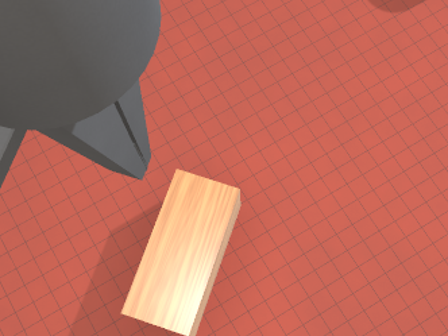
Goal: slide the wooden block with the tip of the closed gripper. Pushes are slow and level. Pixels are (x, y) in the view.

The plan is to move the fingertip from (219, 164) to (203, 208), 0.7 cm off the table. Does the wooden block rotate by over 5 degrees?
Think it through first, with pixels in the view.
In the view, it goes mostly down.
The center of mass is at (185, 255).
The push's line passes through the center of mass.
Pushing down, through the center of mass, slides it with almost no turn.
Answer: No
